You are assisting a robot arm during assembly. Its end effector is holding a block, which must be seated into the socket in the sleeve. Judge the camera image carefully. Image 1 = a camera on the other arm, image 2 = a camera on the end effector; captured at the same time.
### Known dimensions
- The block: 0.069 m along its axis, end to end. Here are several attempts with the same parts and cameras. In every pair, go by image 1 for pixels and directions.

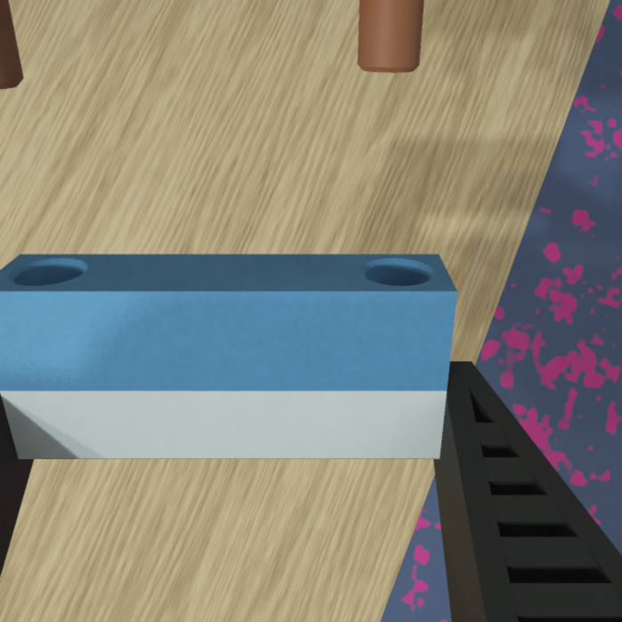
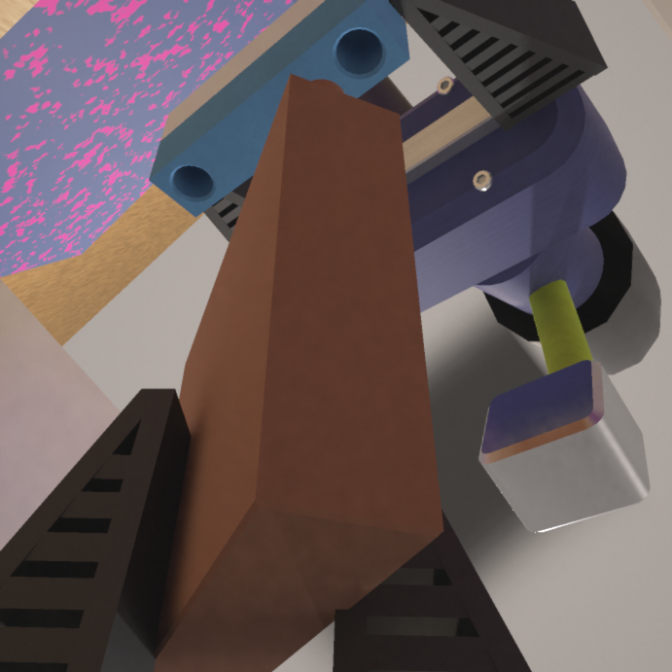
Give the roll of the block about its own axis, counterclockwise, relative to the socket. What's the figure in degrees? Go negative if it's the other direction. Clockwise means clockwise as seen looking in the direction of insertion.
29
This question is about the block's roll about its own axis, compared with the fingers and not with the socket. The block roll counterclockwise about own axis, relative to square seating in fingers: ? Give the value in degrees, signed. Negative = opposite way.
-23
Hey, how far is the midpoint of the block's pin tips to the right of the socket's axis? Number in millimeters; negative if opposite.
0.6
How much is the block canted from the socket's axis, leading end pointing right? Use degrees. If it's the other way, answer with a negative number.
0
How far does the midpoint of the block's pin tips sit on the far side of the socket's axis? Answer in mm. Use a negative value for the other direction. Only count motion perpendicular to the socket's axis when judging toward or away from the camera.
-3.2
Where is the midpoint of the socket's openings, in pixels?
(222, 271)
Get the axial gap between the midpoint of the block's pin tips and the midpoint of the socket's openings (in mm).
22.5

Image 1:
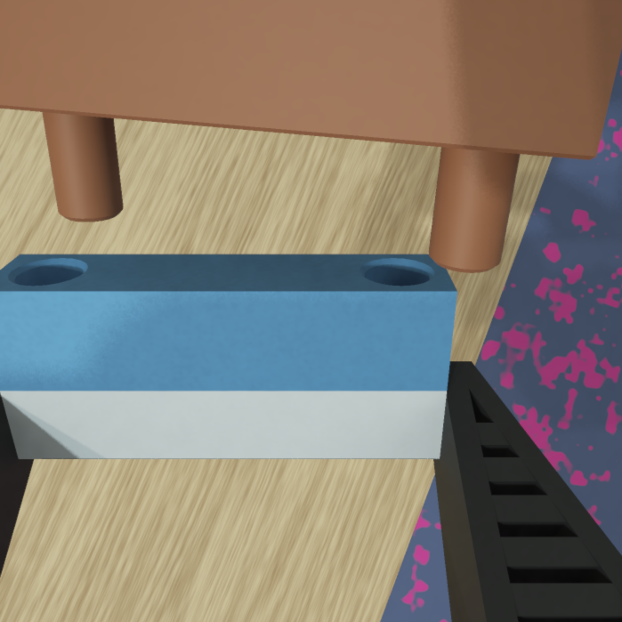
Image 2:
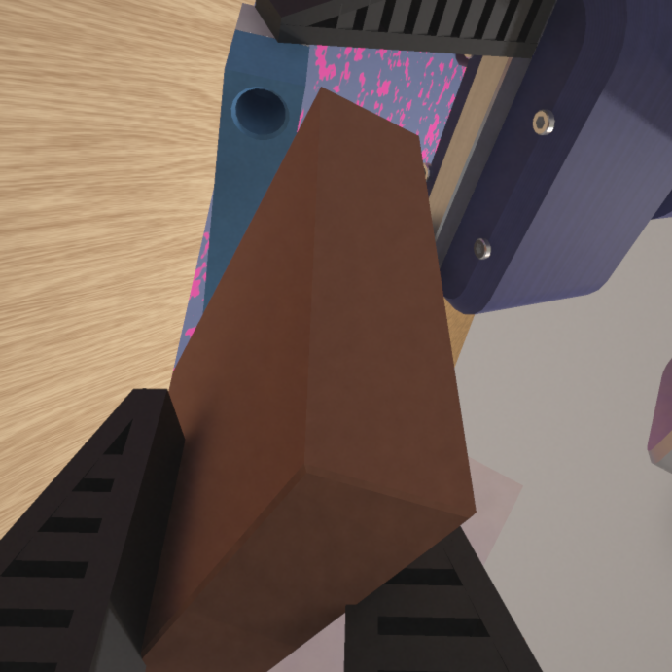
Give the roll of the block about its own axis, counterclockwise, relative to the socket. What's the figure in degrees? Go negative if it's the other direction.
-15
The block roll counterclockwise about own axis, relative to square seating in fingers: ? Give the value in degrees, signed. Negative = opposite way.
-28
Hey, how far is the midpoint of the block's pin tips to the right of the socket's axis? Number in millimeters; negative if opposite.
5.0
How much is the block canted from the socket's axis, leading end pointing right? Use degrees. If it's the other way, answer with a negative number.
-2
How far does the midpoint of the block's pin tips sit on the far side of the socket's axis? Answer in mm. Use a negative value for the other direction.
-6.8
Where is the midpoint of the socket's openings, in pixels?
(222, 271)
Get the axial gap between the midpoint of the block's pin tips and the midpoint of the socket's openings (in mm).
6.5

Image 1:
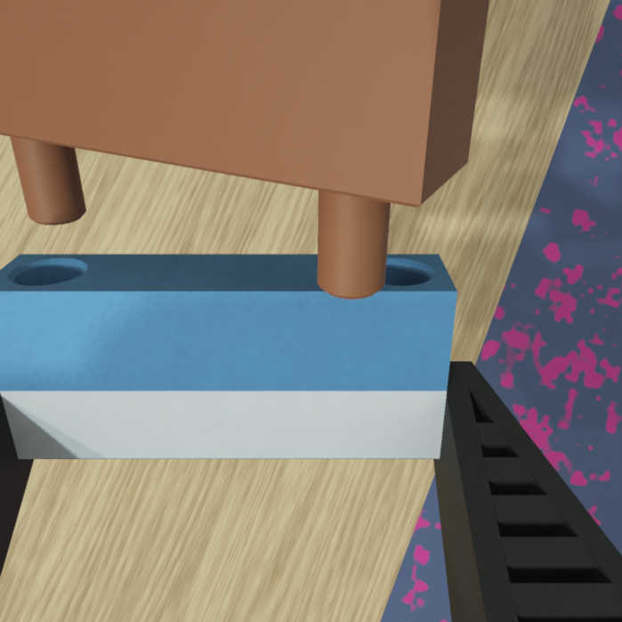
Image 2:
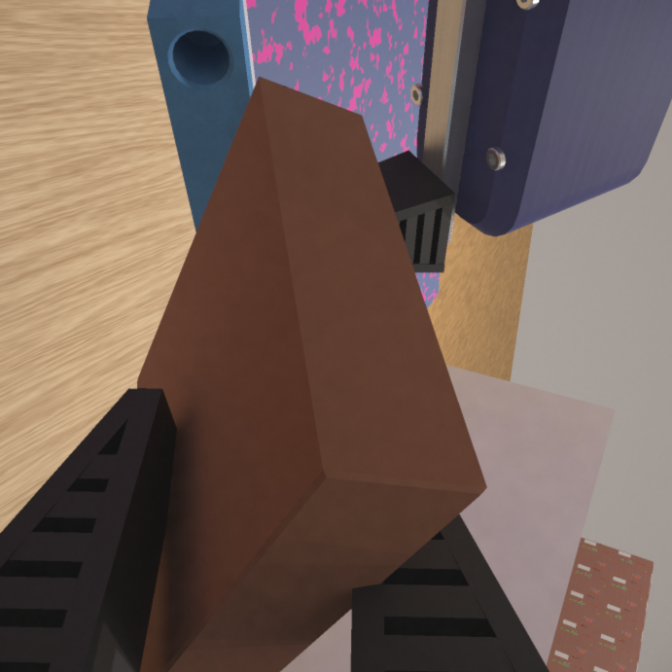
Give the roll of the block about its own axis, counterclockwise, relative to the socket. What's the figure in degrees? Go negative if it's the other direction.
-27
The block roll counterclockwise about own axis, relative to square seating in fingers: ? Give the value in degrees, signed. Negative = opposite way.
-27
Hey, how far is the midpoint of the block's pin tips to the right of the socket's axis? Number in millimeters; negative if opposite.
-3.9
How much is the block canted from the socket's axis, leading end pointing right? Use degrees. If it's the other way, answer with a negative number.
0
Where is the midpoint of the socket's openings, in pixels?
(222, 271)
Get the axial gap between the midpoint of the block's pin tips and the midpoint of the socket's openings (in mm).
3.1

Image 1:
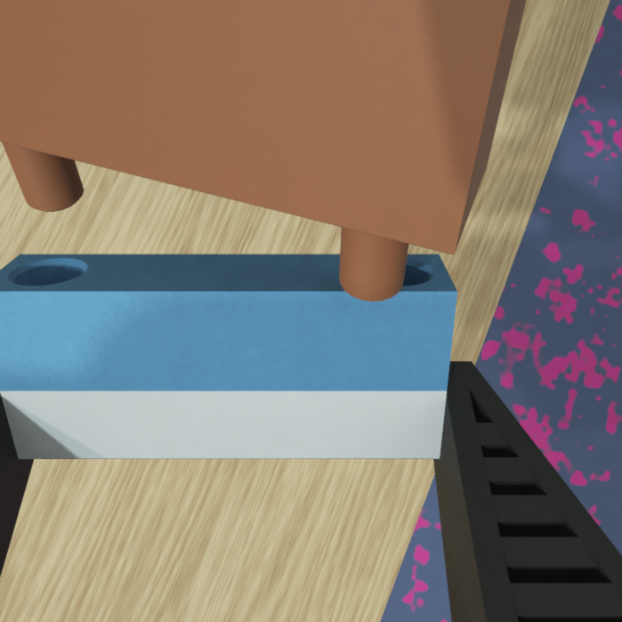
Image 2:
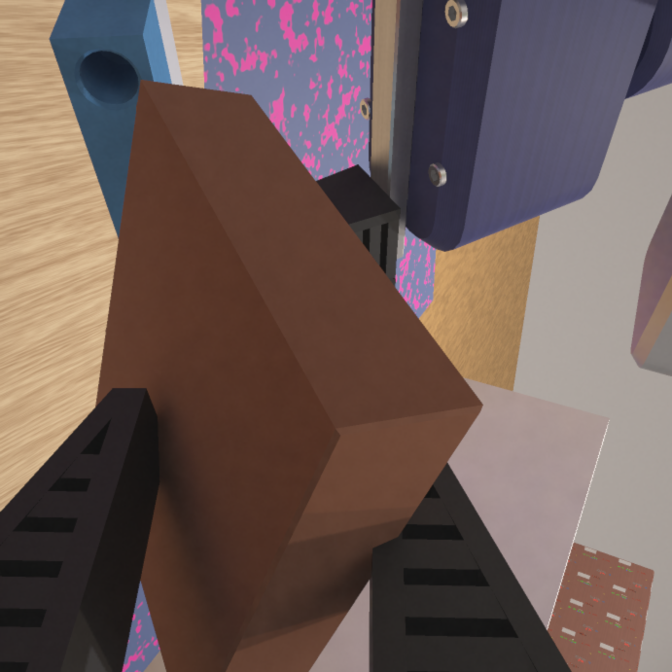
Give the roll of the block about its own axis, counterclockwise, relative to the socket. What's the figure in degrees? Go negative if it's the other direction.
-21
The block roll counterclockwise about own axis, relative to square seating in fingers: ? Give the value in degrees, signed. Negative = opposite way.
-21
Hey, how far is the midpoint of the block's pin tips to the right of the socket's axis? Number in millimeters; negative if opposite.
-2.1
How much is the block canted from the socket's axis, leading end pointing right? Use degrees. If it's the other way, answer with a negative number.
3
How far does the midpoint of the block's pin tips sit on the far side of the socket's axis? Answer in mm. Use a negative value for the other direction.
1.2
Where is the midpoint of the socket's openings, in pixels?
(222, 271)
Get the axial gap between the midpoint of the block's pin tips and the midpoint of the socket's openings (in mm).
4.1

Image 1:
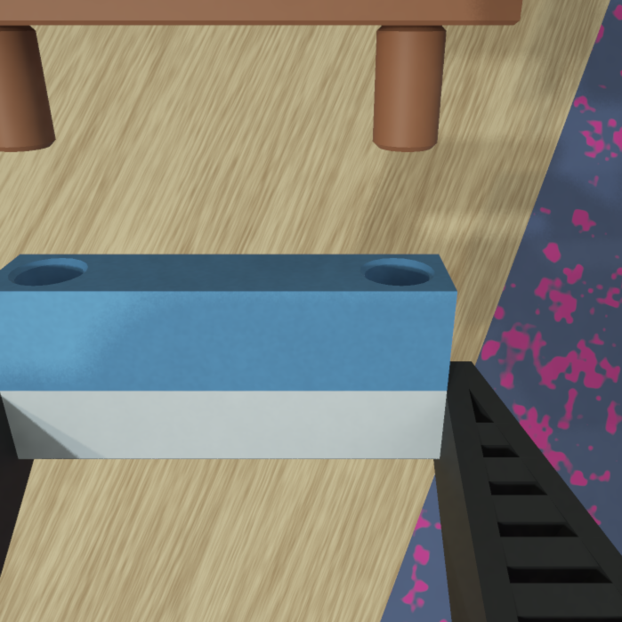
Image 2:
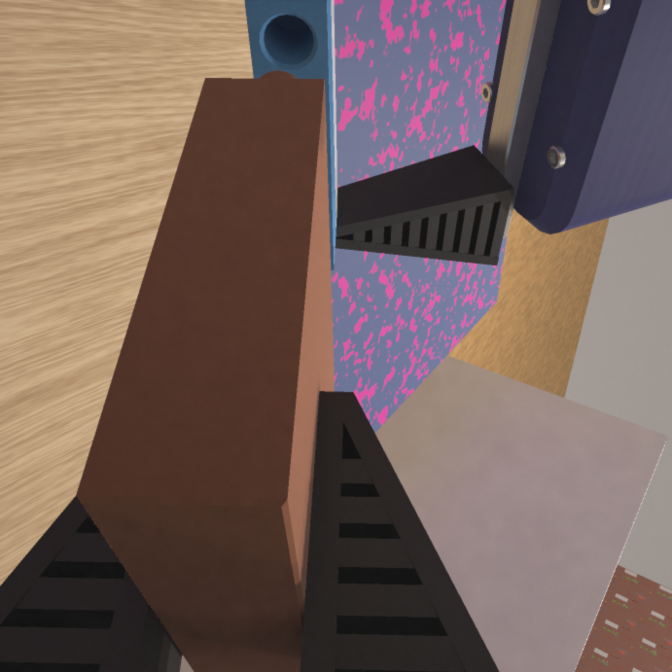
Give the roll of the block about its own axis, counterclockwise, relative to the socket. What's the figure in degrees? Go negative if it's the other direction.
0
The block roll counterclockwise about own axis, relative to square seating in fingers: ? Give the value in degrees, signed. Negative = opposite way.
0
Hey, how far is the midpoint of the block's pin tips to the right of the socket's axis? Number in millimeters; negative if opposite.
0.0
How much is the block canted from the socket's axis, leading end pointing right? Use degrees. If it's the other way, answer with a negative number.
0
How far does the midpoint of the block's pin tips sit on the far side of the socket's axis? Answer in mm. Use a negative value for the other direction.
0.0
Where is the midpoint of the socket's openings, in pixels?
(222, 271)
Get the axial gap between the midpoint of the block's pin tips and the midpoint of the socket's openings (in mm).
15.0
